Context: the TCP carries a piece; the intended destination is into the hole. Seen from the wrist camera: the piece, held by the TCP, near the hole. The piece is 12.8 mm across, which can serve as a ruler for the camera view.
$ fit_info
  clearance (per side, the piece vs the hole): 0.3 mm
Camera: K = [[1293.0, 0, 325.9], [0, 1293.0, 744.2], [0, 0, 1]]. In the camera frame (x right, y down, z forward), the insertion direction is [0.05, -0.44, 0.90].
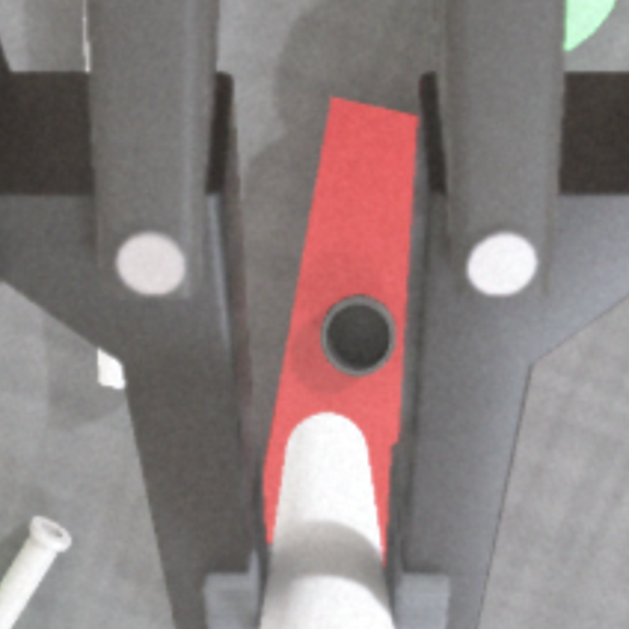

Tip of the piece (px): (326, 454)
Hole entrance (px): (358, 337)
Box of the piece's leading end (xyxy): [286, 414, 366, 494]
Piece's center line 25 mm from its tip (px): (326, 489)
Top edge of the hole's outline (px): (358, 304)
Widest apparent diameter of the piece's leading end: 81 px
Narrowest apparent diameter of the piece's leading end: 80 px
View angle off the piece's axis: 11°
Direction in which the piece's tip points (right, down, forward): [0.00, -0.40, 0.92]
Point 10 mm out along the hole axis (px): (356, 345)
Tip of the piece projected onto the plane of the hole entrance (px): (343, 368)
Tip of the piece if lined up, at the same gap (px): (345, 415)
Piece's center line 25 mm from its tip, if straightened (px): (317, 497)
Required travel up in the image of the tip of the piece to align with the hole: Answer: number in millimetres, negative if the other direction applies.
+6.3
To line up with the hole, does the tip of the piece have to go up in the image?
Yes
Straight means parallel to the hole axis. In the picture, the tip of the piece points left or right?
left
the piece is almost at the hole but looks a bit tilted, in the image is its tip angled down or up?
its tip is angled down.
